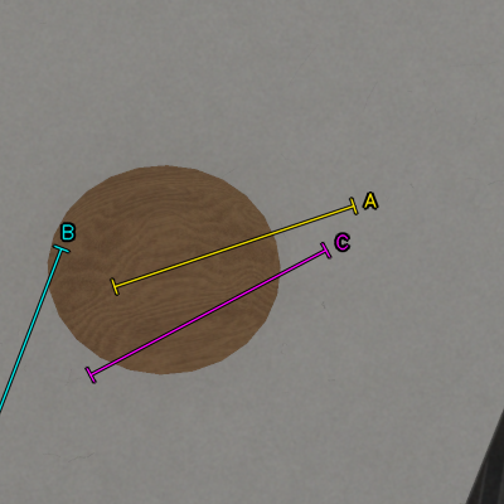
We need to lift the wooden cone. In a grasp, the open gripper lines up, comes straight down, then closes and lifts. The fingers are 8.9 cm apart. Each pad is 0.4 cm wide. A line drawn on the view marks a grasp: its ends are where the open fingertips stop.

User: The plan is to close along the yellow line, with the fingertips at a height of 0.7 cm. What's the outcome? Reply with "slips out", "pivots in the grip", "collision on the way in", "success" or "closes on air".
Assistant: collision on the way in
